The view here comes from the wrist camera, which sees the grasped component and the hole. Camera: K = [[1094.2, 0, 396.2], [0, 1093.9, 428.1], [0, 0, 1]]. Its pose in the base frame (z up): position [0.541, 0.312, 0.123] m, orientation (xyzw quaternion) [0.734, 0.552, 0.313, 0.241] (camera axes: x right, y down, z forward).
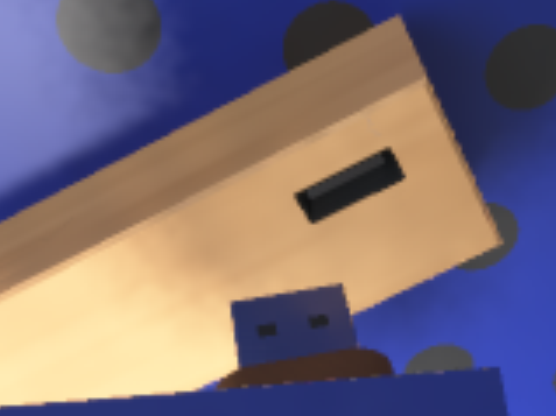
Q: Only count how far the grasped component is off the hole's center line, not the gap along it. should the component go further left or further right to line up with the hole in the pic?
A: further right

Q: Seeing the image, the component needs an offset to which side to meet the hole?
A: The right

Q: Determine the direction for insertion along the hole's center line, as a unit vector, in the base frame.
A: [0.00, 0.00, -1.00]

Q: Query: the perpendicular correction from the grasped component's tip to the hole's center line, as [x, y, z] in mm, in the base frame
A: [-1.6, 9.9, 0.0]

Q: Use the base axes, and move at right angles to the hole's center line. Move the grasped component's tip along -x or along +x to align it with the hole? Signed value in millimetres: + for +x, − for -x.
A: -1.6

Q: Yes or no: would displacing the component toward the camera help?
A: Yes

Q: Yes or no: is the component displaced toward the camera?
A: No

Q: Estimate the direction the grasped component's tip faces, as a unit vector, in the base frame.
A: [0.00, 0.00, -1.00]

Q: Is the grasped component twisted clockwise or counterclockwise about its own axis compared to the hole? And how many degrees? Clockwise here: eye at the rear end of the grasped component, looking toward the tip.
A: Clockwise, 20°

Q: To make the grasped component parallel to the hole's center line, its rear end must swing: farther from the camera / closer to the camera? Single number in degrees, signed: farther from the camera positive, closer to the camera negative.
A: 0

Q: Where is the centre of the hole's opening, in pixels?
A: (349, 186)

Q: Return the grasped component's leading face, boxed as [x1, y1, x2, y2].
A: [228, 281, 346, 333]

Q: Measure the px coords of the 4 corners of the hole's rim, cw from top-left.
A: (292, 194), (389, 145), (406, 178), (311, 225)

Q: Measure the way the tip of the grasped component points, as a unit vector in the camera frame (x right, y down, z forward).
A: [-0.19, -0.70, 0.69]

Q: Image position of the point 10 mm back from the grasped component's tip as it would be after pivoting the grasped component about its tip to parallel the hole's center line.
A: (301, 370)

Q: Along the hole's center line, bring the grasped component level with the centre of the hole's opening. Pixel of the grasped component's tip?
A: (271, 221)

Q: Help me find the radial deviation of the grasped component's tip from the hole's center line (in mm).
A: 10.0 mm
